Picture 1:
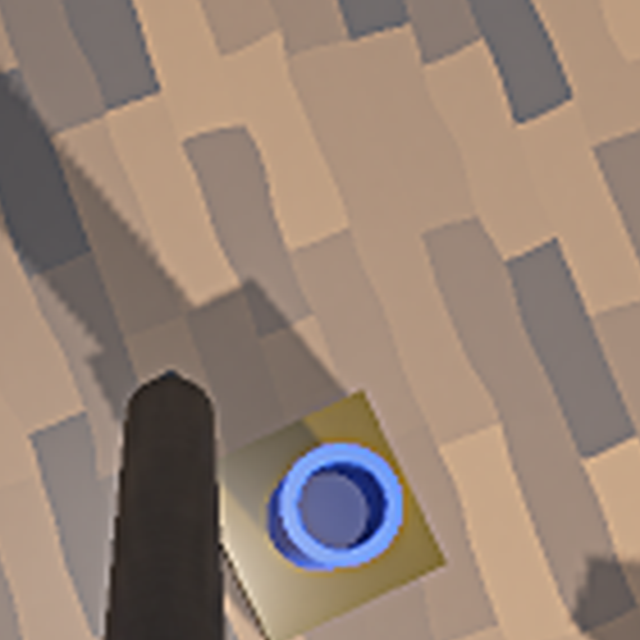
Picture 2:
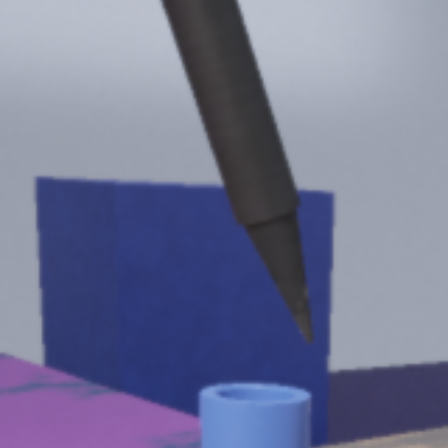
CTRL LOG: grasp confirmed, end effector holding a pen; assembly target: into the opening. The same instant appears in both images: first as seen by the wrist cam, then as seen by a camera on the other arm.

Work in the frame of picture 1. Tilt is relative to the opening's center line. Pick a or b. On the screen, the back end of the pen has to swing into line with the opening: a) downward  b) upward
b
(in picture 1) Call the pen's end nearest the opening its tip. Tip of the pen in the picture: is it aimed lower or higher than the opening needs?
higher
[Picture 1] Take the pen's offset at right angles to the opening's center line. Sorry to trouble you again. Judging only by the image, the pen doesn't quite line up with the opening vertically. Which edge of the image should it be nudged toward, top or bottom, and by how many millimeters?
Bottom, 16 mm
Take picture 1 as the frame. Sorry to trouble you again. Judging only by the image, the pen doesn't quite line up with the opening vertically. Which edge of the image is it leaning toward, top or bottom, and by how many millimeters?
Top, 16 mm
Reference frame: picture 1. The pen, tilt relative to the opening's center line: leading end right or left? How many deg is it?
0°
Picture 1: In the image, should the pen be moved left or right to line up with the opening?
Right
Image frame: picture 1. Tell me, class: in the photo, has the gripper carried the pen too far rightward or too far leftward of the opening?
It has carried it too far leftward.
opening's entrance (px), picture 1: (341, 504)
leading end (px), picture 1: (170, 373)
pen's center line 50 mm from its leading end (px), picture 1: (168, 504)
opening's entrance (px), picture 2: (256, 393)
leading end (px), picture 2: (310, 342)
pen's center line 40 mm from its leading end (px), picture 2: (223, 72)
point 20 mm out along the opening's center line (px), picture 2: (257, 240)
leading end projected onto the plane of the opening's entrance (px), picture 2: (310, 366)
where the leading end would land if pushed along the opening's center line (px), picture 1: (171, 376)
